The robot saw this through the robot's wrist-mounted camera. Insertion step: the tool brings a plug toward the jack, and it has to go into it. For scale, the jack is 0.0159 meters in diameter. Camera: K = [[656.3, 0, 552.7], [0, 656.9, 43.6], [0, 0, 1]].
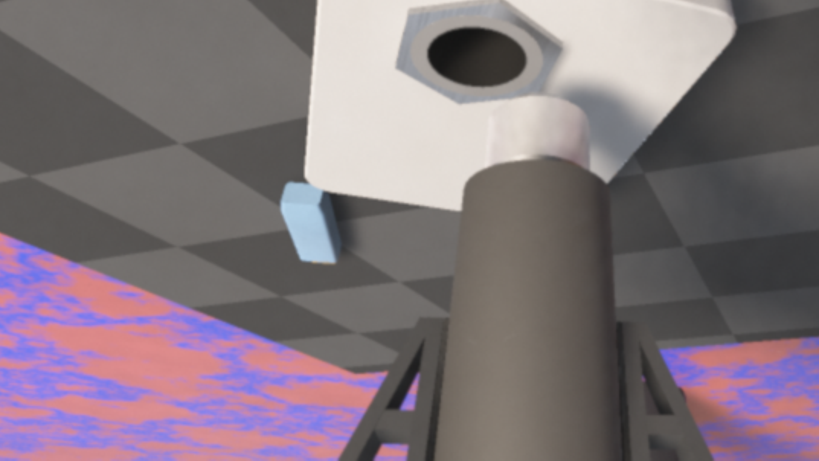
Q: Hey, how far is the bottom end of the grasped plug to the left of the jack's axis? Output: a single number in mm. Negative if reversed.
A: -10.3
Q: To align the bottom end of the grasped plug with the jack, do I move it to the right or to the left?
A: Left
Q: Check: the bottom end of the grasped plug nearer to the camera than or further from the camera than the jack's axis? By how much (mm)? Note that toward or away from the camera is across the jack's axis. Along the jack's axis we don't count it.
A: Further, 2.0 mm
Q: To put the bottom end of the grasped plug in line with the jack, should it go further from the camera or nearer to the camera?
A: Nearer
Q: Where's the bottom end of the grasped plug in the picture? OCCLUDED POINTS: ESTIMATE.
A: [539, 111]
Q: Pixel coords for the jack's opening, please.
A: [477, 58]
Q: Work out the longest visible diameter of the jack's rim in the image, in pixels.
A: 100 px
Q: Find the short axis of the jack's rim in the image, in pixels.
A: 60 px
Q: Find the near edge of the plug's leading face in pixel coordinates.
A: [542, 92]
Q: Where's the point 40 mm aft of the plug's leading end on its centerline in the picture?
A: [530, 401]
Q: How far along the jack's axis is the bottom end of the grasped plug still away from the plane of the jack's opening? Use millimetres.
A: 7.9 mm
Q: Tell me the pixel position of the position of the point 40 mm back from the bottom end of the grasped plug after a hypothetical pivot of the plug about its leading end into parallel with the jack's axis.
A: [530, 401]
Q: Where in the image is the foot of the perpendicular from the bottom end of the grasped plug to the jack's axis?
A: [472, 100]
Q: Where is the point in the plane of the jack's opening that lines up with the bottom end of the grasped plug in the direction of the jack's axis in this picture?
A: [540, 70]
